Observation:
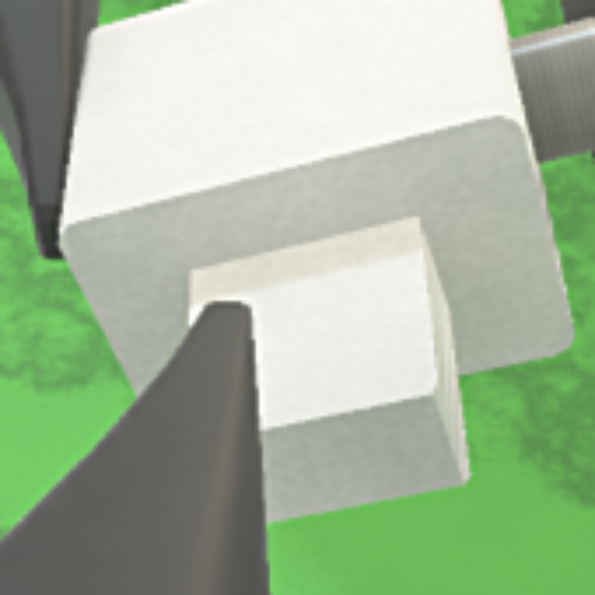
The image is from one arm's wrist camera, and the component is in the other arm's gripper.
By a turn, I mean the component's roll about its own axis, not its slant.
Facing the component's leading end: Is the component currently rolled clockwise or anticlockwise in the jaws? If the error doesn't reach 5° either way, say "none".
Anticlockwise

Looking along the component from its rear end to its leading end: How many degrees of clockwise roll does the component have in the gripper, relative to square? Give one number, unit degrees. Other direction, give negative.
+19

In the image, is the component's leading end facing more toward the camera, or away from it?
Toward
